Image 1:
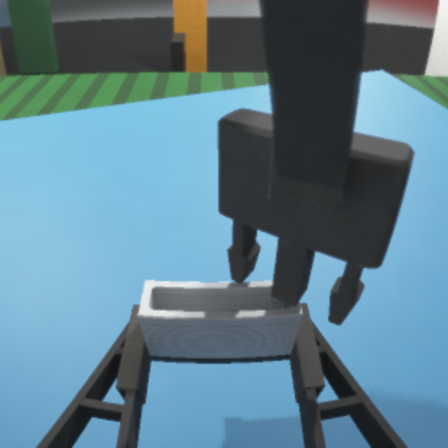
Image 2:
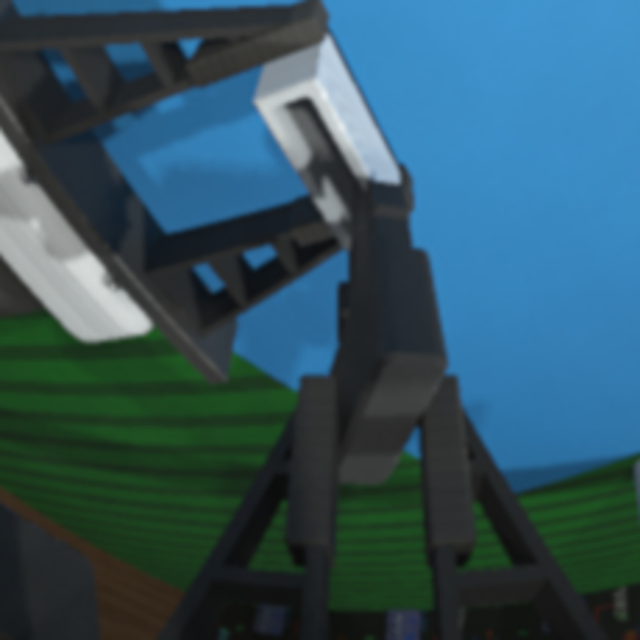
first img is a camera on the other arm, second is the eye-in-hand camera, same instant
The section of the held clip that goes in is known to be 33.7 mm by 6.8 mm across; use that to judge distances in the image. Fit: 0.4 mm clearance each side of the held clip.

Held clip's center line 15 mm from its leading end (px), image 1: (296,250)

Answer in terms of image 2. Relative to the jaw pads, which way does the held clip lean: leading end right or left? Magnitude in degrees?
3.3 deg left

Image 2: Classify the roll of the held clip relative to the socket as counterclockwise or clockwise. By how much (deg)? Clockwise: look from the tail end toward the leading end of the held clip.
36.5 deg clockwise

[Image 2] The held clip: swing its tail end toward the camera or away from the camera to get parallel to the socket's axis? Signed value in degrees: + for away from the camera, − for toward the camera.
0.9
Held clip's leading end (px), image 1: (288,294)
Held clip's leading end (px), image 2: (368,241)
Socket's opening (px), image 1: (220,299)

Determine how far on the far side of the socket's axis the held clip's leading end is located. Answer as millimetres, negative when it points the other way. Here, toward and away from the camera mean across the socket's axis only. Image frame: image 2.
15.3

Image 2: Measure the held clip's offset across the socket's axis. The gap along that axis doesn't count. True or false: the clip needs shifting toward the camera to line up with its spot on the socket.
True

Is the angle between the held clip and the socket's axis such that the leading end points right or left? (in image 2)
Left

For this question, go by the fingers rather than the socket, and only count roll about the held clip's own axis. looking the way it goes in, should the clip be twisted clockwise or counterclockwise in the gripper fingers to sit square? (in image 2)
counterclockwise

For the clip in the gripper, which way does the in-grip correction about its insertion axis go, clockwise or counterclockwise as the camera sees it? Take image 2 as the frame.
counterclockwise
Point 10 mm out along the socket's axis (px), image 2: (330,210)
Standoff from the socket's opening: 1.3 mm
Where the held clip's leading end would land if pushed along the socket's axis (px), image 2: (368,237)
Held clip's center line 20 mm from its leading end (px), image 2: (374,318)
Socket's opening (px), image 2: (332,175)
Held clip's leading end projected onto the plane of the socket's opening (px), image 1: (288,297)

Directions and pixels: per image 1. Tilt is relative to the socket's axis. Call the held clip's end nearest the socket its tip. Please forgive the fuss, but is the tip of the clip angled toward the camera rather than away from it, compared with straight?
Yes

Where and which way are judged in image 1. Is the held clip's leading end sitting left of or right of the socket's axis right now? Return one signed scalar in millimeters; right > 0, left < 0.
16.6

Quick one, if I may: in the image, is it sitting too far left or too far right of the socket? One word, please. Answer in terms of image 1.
right
